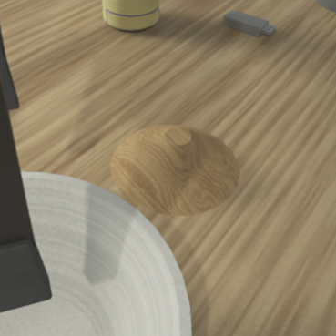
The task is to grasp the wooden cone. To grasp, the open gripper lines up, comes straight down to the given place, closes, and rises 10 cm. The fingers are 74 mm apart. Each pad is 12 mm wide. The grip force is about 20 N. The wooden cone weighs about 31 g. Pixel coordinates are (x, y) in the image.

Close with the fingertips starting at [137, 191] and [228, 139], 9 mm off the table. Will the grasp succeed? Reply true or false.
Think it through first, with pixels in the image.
Way in: clear.
The fingers overlap it by 15 mm from their tips.
They meet a corner or a slope.
That's too steep for friction to hold.
Answer: false
